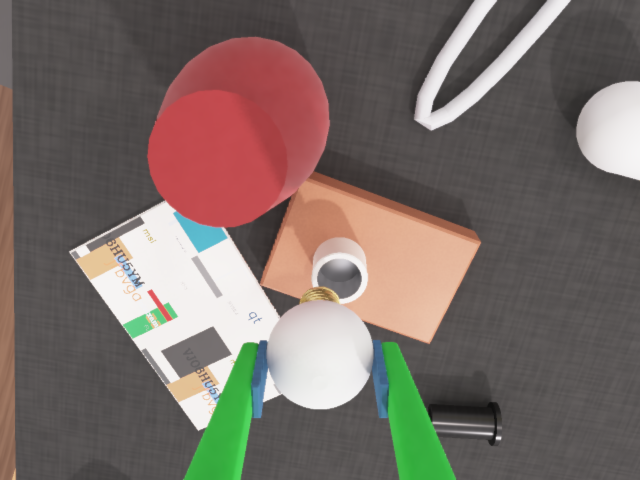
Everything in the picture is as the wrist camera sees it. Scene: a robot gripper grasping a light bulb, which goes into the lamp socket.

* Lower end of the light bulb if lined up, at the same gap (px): [339, 291]
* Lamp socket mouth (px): [339, 279]
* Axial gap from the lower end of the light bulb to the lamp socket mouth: 9.9 mm
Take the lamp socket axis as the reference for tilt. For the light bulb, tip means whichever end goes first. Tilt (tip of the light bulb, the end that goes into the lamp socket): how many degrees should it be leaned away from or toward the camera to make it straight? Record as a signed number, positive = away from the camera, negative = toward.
-2°
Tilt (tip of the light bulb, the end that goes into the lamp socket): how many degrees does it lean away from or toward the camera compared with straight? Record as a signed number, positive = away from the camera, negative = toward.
2°
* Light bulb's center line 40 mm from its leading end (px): [319, 369]
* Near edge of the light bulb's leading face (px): [320, 286]
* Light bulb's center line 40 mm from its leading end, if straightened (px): [315, 373]
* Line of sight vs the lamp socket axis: 25 degrees
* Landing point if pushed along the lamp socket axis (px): [320, 291]
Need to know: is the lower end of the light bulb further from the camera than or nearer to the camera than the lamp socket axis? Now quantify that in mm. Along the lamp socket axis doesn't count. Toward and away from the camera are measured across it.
Further, 5.0 mm
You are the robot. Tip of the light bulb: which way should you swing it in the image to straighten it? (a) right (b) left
a
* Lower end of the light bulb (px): [319, 304]
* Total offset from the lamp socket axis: 8.0 mm
